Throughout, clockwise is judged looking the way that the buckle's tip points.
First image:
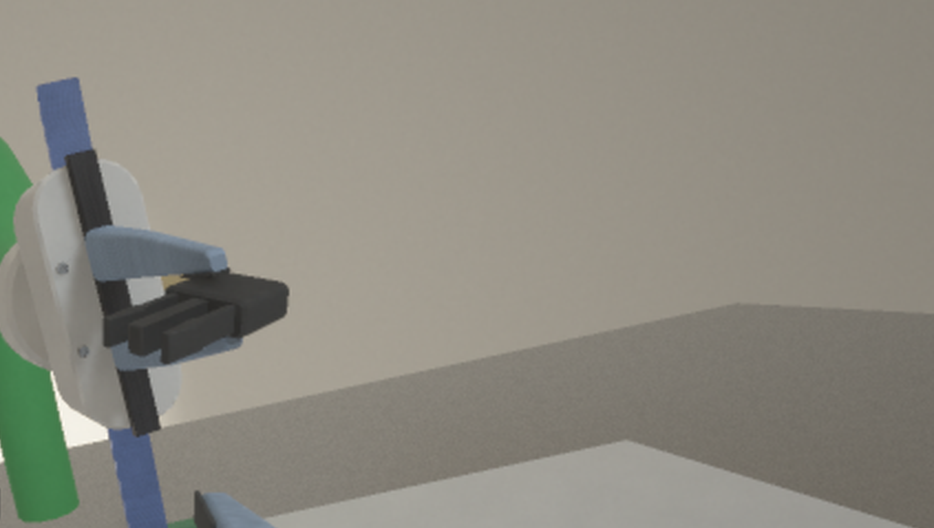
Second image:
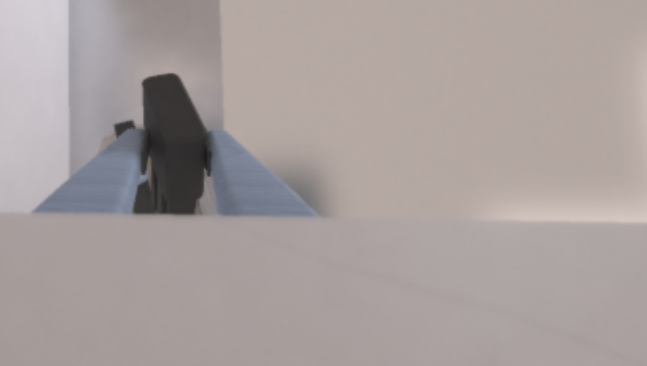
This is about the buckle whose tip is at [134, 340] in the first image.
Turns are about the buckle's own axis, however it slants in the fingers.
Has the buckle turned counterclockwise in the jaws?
yes
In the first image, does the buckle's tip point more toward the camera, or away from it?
toward
